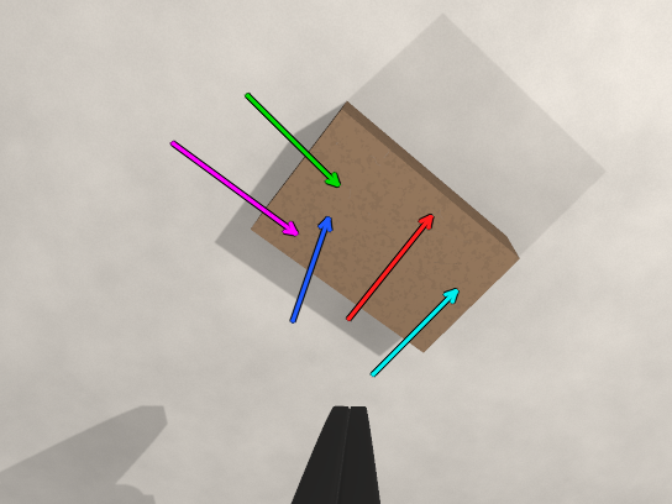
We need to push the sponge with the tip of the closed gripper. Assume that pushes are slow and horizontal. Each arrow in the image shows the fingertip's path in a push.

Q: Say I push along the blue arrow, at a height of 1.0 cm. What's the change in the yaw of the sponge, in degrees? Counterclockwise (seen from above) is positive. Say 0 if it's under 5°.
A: -26
